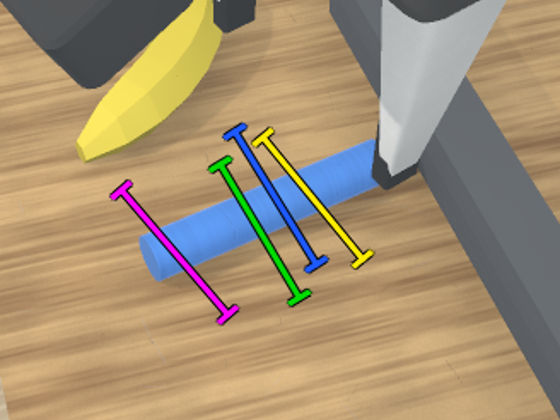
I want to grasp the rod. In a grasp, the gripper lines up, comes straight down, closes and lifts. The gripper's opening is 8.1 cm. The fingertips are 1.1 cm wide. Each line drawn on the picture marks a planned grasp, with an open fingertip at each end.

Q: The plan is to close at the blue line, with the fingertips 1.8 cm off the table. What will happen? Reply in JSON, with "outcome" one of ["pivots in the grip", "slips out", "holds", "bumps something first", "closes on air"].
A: {"outcome": "slips out"}
